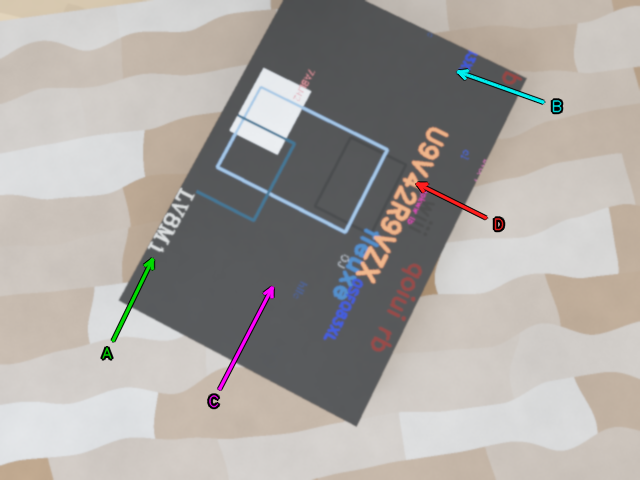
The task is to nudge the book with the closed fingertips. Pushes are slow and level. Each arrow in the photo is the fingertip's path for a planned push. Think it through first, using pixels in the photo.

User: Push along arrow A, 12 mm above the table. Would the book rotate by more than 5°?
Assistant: Center of mass: [326, 191]
Path: [113, 340] to [152, 259]
Looking along the push, its line passes 76 mm left of the center of mass.
Pushing on the left turns it clockwise.
Answer: Yes.
